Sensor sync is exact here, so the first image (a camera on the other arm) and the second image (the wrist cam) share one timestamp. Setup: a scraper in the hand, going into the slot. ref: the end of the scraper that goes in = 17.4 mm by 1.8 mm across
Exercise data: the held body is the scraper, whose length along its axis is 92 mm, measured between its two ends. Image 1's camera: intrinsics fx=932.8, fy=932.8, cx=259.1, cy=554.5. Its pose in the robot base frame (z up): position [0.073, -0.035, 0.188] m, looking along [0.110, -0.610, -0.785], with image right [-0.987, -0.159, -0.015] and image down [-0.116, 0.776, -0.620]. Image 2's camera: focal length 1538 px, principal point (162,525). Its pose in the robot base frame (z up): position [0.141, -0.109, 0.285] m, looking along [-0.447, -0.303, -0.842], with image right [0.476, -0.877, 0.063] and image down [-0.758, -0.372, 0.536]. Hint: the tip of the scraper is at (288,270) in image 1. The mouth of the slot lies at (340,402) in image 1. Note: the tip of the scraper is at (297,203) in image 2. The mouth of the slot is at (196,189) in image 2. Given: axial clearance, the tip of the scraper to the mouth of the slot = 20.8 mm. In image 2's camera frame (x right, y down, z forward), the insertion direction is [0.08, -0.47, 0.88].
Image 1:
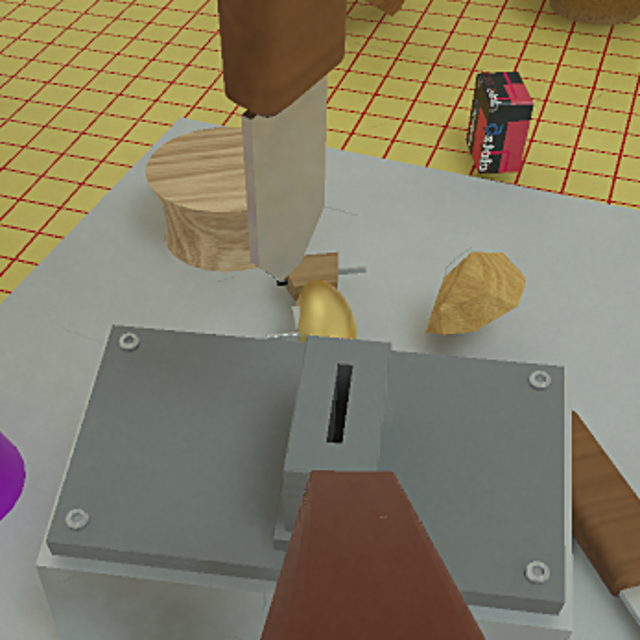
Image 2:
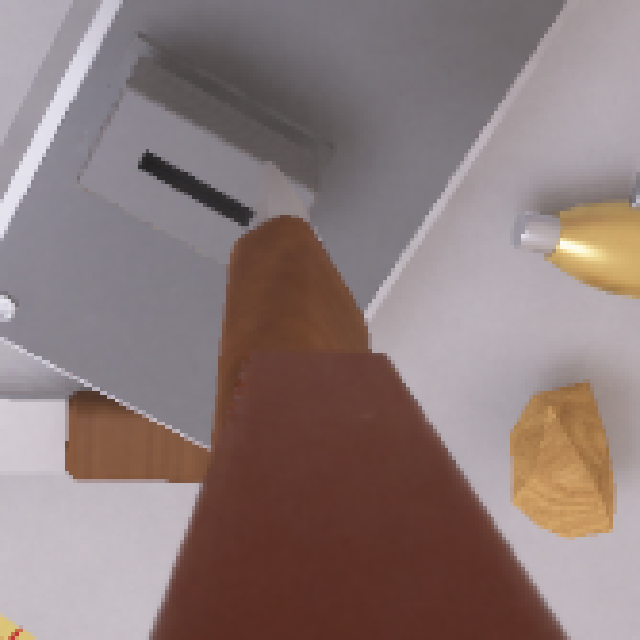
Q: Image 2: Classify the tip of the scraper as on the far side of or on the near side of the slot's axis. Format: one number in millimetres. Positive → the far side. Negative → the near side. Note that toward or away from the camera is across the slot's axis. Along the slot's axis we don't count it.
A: -5.5
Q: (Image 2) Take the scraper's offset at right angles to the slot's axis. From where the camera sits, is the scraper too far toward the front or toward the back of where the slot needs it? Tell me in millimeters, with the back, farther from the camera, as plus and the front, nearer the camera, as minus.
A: -5.5 mm
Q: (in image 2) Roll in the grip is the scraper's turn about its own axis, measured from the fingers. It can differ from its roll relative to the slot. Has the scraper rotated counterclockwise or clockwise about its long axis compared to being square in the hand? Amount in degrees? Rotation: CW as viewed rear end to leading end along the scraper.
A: 31° counterclockwise
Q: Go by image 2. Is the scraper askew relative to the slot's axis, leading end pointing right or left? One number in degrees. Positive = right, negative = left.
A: 0
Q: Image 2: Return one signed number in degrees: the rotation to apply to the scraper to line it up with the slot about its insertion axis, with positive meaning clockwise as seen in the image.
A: -30
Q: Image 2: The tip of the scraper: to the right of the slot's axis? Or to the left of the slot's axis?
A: right
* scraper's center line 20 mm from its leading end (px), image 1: (286,171)
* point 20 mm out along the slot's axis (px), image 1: (344,326)
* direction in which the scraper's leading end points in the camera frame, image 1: [0.04, 0.49, 0.87]
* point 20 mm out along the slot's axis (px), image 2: (188,231)
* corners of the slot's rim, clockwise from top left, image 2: (146,150), (256,211), (246,228), (136,167)
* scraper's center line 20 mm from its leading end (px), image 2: (298,250)
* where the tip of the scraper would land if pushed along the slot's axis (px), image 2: (297,161)
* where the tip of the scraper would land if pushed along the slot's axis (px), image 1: (290,353)
